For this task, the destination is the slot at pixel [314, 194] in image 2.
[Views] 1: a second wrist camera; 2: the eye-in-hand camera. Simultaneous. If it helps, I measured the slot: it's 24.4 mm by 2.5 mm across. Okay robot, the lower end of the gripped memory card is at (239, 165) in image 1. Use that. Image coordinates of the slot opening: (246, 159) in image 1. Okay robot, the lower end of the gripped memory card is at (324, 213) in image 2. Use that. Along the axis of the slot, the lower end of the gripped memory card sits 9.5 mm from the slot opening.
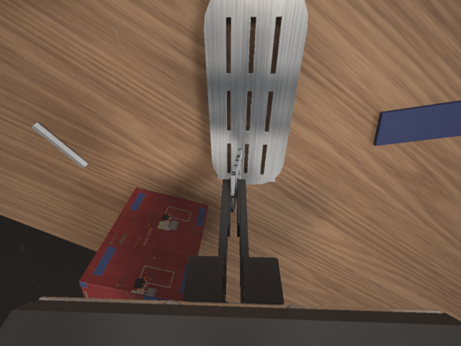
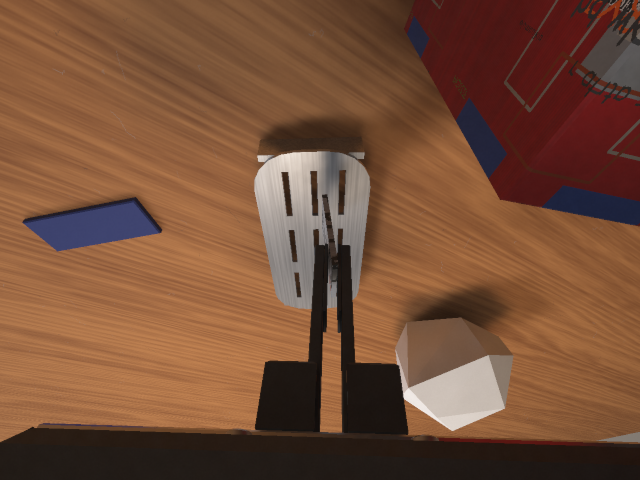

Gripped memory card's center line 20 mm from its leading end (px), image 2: (330, 254)
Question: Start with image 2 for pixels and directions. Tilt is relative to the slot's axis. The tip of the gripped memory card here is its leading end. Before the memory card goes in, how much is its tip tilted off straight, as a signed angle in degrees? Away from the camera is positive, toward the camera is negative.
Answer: -7°
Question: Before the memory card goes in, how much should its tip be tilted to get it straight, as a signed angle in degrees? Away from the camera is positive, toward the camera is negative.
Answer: +7°
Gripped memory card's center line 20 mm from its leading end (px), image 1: (235, 182)
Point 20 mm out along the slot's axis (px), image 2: (315, 228)
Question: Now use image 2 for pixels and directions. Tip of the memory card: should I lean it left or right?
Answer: Right.
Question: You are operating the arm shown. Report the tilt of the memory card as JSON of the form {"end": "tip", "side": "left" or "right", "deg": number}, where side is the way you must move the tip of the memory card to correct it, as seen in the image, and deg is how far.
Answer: {"end": "tip", "side": "right", "deg": 4}
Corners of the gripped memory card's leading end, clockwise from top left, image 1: (238, 147), (242, 148), (240, 181), (237, 180)
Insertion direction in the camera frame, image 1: [0.09, -0.62, 0.78]
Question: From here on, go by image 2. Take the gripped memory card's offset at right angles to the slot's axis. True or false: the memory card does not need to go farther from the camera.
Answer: True
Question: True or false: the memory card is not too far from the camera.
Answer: False
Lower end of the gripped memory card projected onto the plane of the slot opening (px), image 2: (323, 198)
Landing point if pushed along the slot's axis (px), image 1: (240, 156)
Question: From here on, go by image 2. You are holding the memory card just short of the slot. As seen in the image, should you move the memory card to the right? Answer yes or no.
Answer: No
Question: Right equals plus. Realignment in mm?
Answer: -3.8 mm
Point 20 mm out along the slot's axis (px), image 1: (245, 178)
